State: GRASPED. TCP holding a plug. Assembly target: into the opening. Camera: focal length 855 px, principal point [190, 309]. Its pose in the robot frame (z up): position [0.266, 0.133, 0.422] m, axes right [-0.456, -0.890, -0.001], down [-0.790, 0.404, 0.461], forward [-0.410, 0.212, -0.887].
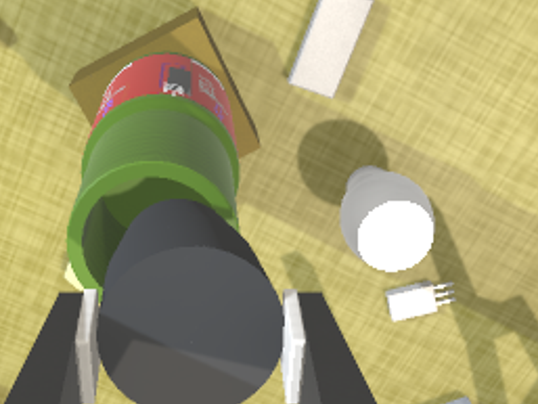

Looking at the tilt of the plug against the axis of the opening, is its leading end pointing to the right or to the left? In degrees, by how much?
left, 4°

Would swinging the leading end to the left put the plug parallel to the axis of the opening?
no

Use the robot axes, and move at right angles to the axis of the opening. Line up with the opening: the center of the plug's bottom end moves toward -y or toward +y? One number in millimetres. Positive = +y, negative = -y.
4

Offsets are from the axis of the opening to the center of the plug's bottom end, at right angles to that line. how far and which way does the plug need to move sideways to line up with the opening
5 mm left

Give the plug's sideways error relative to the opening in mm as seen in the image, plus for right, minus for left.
+5 mm

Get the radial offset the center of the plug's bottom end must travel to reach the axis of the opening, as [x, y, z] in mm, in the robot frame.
[3.0, 4.4, 0.0]

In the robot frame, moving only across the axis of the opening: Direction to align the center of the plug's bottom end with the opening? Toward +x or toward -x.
+x

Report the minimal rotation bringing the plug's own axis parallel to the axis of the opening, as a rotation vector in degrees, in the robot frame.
[-5, -1, 0]

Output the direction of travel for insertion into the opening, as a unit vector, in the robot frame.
[0.00, 0.00, -1.00]

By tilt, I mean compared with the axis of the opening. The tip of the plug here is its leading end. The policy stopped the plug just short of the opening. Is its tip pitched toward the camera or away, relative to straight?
Its tip is pitched away from the camera.

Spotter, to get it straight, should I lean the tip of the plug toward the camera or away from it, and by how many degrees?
Toward the camera, 4°

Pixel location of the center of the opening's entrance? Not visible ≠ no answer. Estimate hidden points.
[153, 245]

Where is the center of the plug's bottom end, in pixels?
[177, 252]

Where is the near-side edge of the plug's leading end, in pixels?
[181, 198]

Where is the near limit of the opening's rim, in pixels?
[157, 177]

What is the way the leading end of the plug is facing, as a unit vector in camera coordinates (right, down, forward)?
[-0.07, -0.40, 0.91]

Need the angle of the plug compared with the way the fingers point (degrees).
12°

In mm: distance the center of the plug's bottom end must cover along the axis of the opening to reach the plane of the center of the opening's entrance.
2 mm

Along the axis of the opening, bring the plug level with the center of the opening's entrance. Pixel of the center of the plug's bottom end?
[178, 248]

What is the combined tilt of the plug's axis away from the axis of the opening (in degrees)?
5°
